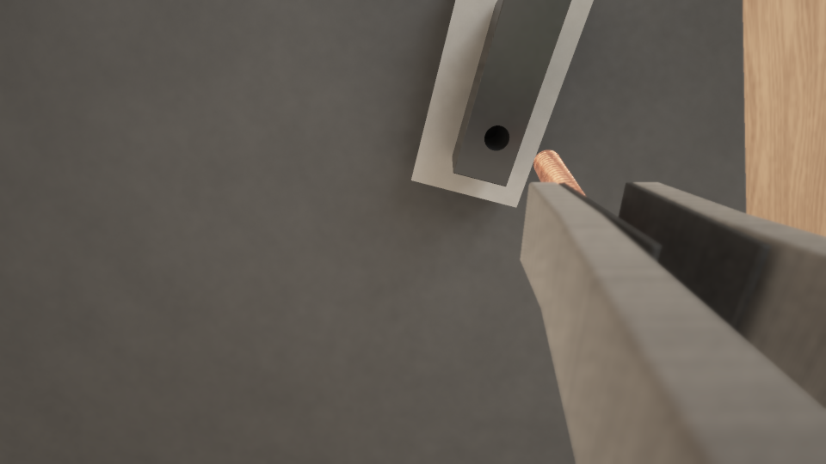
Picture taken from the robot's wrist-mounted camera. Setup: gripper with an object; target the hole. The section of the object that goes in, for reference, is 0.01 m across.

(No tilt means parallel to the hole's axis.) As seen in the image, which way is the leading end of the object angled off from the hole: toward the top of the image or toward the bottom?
top
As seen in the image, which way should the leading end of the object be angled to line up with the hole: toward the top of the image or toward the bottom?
bottom
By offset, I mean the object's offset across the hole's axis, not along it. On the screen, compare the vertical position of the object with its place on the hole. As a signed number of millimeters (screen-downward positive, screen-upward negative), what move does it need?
-4.6 mm
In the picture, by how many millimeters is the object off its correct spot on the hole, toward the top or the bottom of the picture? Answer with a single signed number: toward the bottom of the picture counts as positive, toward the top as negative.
+4.6 mm
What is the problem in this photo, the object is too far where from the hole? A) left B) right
B
